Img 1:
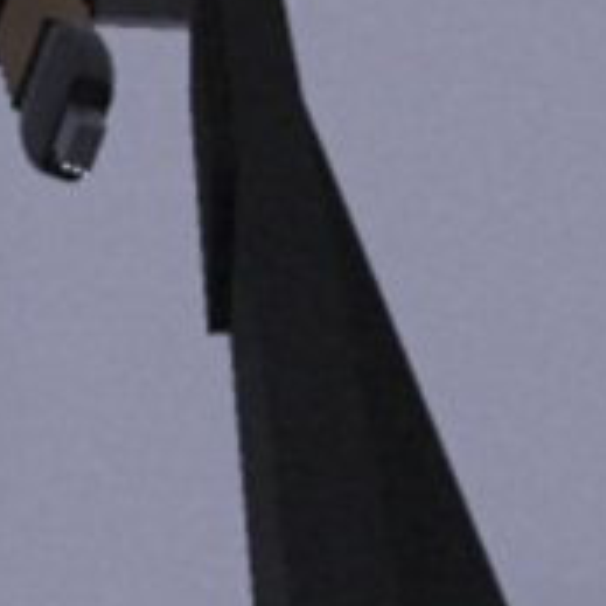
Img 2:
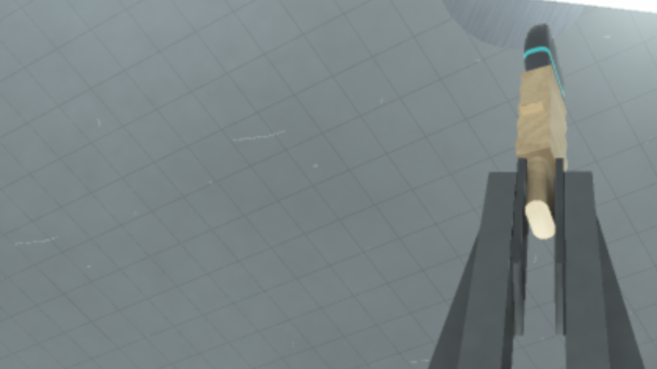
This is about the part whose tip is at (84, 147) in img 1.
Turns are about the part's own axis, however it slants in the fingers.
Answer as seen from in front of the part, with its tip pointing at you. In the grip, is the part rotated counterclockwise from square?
No
